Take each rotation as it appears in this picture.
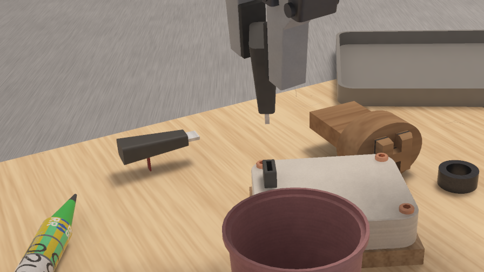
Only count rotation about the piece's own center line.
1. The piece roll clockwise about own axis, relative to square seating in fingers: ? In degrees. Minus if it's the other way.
31
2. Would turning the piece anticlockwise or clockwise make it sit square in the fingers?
Anticlockwise
